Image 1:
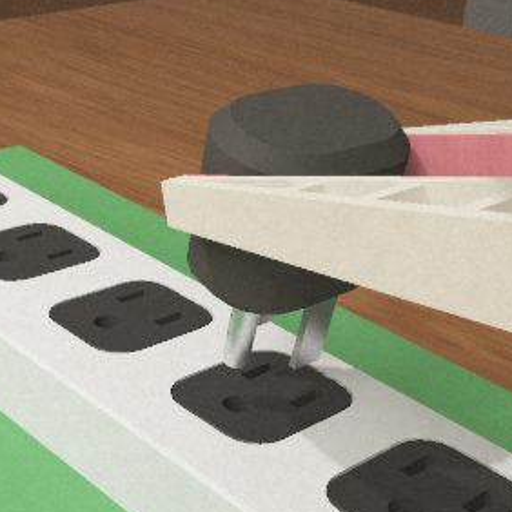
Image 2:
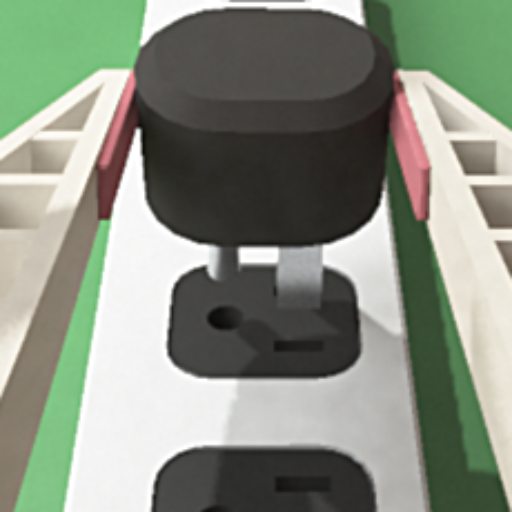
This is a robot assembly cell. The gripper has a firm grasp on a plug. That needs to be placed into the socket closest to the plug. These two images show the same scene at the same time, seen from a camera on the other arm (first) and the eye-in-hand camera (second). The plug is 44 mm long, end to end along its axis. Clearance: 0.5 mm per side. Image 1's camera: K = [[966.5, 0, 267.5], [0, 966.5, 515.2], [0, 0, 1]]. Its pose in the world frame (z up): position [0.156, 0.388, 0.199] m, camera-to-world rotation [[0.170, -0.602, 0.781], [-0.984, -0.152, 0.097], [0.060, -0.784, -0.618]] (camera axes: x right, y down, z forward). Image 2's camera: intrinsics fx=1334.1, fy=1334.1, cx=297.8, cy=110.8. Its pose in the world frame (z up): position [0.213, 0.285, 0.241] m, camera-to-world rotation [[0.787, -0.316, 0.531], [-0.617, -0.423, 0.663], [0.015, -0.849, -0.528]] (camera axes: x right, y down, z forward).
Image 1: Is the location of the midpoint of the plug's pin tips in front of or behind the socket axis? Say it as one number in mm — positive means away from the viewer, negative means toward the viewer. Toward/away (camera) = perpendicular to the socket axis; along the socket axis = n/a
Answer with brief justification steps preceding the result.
Image 1: leading end at x=259, y=352, socket at x=262, y=393
Image 2: leading end at x=263, y=271, socket at x=264, y=317
Let g be the gap along the axis, d the offset away from image 1's camera, and s the offset to the right in image 1
s ≈ -1.0 mm
In image 1 it looks 7.2 mm out along the axis: 0.86 g + 0.51 d = 7.2
In image 2 it looks -0.1 mm across the axis (right is positive): 0.7 d + 0.71 s = -0.1
Solving: g = 7.9 mm, d = 0.9 mm
So: 0.9
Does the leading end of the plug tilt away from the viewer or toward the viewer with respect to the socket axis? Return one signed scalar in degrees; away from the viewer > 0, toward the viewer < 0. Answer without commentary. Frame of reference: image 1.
8
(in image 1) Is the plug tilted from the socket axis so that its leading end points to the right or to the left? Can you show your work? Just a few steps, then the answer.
Leading end at x=259, y=352
30 mm back along its center line: x=296, y=200
If it were straight, that would be at x=269, y=184
The difference has a component of 27.3 px to the right
At about 6.34 px/mm, that's 27.3 / 6.34 = 4.3 mm
Its back end leans asin(4.3 / 30) = 8° that way, so its leading end points to the left
So: left
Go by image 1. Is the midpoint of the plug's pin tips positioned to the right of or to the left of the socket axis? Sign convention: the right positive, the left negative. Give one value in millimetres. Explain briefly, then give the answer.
Leading end at x=259, y=352, socket at x=262, y=393
Gap along the axis ≈ 7.9 mm
Pushed straight in, it lands at x=257, y=390
Its miss has a component of 5.5 px to the left
Scale that way ≈ 5.46 px/mm
Offset = 5.5 / 5.46 = 1.0 mm
So: -1.0
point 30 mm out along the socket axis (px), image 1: x=272, y=235
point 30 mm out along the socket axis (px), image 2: x=264, y=153
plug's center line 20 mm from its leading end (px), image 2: x=264, y=179
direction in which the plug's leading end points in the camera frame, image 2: [-0.02, 0.73, 0.69]
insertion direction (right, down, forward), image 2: [-0.02, 0.85, 0.53]
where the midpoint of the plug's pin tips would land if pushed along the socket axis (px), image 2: x=263, y=312
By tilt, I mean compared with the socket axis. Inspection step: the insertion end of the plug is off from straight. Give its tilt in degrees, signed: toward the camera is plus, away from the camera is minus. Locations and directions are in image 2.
-12°
